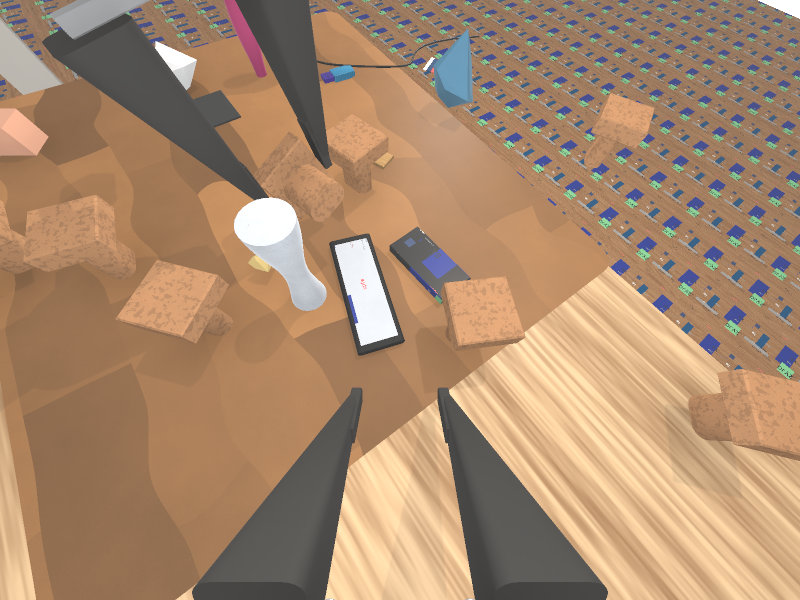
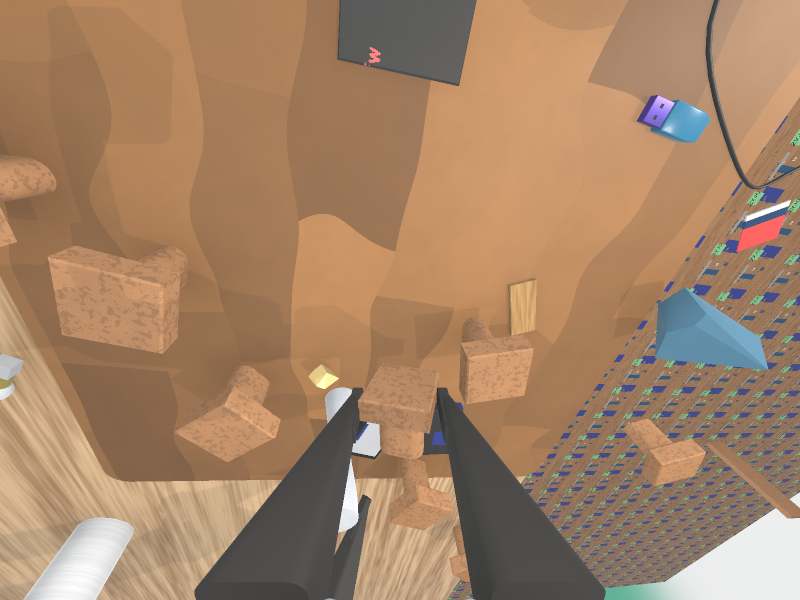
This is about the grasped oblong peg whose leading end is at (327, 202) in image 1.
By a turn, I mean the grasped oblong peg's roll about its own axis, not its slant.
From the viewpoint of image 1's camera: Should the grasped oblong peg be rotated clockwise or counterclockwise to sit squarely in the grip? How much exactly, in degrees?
14.2° clockwise
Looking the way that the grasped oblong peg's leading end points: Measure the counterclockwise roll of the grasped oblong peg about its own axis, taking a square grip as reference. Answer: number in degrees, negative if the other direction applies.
-14.2
